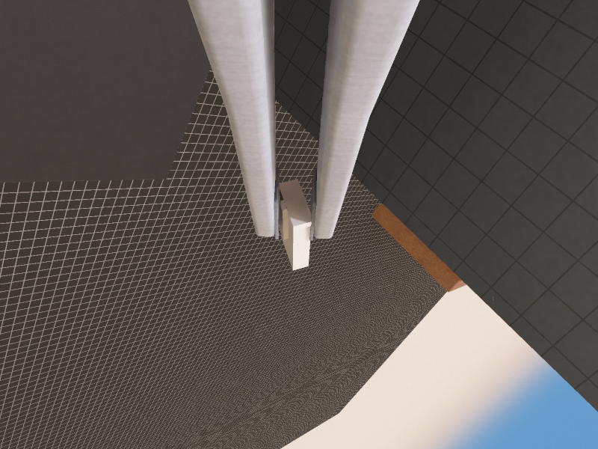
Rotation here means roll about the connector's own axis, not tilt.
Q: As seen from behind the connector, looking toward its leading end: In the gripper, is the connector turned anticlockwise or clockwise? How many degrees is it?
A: anticlockwise, 19°

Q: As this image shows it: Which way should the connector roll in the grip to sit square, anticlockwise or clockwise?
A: clockwise

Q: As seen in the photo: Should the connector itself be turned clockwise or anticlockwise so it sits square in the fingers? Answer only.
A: clockwise

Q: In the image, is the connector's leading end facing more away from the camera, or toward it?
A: away
